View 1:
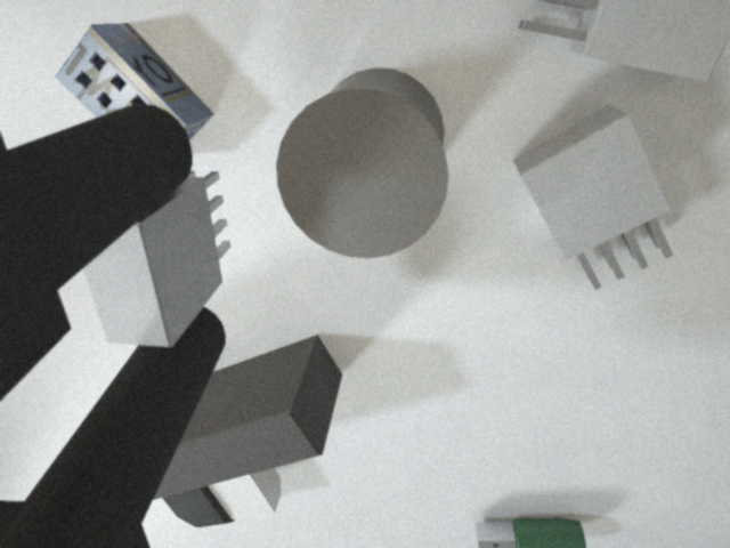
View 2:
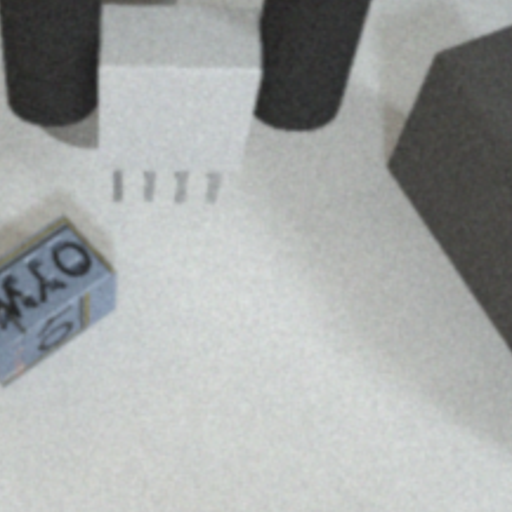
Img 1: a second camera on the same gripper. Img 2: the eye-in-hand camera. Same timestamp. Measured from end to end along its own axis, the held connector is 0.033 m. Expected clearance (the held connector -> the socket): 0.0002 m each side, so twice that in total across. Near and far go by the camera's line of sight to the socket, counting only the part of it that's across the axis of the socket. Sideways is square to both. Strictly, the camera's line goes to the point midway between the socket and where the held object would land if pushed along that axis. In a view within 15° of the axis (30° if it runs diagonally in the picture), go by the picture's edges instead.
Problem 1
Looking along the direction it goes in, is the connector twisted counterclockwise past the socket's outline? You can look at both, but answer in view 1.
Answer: No.

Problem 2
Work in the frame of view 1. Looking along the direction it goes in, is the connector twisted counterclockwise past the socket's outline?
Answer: No.

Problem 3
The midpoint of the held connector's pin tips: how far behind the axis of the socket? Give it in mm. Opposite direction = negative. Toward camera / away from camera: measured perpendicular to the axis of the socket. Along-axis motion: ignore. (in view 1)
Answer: -6

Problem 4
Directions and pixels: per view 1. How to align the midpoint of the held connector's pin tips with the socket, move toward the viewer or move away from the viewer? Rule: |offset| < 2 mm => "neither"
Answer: away

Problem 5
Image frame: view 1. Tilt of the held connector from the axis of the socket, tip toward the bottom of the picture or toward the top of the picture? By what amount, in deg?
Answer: 0°

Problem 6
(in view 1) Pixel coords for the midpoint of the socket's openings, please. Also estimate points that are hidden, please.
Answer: (121, 101)

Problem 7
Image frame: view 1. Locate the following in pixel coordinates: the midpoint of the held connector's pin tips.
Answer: (210, 210)

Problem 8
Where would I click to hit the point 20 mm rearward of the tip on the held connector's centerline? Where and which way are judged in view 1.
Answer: (164, 250)

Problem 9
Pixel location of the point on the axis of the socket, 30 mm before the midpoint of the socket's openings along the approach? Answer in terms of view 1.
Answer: (7, 133)

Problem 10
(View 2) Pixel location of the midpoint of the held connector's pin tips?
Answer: (164, 185)

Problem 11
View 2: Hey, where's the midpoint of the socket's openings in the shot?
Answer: (31, 281)

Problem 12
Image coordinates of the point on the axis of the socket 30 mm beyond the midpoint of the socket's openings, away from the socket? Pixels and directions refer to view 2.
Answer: (18, 167)

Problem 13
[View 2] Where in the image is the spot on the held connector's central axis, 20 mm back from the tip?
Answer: (172, 103)

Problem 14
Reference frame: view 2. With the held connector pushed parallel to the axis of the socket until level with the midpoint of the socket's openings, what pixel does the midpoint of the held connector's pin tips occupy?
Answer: (162, 199)

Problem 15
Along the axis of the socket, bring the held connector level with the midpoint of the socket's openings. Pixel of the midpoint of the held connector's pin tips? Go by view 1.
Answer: (217, 204)
